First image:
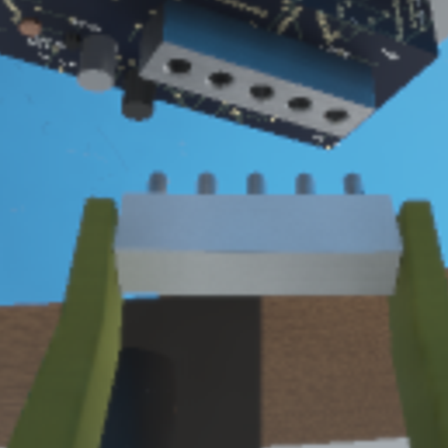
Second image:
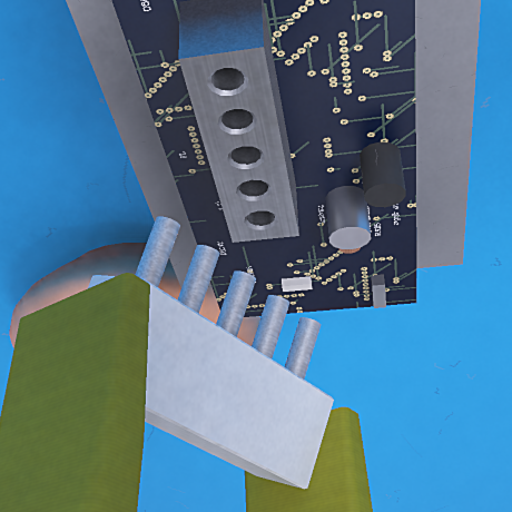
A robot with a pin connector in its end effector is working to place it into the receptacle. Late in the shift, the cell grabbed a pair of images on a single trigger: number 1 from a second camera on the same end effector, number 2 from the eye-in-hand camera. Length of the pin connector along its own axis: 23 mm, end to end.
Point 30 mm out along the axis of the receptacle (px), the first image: (262, 247)
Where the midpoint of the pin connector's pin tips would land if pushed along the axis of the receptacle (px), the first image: (254, 88)
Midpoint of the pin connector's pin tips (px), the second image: (244, 275)
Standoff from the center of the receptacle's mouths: 18.5 mm
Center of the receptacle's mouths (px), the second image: (246, 157)
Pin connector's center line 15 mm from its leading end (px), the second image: (209, 381)
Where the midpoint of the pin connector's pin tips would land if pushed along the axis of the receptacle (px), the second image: (242, 165)
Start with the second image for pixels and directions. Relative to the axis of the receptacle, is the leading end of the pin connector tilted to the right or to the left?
Right
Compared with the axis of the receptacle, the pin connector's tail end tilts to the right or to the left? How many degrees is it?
Left, 19 degrees
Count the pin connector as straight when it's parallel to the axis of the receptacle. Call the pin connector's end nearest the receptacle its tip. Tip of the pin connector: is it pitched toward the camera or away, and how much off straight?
Toward, 14°
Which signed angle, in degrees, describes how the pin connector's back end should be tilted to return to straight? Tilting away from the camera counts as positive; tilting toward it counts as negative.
-14°
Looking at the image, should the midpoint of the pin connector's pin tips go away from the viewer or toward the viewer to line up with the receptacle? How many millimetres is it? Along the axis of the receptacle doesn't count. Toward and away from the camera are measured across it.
Toward, 1.8 mm
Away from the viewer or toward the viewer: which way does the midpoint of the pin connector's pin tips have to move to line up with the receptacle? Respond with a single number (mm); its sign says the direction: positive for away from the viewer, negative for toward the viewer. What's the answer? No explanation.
-1.8
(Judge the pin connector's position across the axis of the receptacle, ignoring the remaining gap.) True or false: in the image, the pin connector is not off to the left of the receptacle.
False
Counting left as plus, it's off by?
0.6 mm
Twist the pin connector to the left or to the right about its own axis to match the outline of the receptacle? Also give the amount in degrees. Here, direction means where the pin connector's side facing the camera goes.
Right, 27 degrees
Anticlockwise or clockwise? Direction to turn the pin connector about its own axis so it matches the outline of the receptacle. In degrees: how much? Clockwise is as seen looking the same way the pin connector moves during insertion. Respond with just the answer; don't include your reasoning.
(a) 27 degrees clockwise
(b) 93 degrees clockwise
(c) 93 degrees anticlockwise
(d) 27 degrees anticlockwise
a
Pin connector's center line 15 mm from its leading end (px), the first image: (257, 240)
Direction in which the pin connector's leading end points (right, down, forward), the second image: [0.34, -0.90, 0.28]
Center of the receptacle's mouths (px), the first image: (260, 93)
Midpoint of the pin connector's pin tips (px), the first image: (255, 180)
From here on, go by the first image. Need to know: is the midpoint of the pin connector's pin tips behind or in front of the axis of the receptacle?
In front
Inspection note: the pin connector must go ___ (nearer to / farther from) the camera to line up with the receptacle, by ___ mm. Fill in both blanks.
Farther from, 1.6 mm
